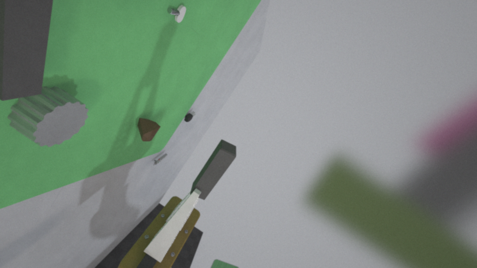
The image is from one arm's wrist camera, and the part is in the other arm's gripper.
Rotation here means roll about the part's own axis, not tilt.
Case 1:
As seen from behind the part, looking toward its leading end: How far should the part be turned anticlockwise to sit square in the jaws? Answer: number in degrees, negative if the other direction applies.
16
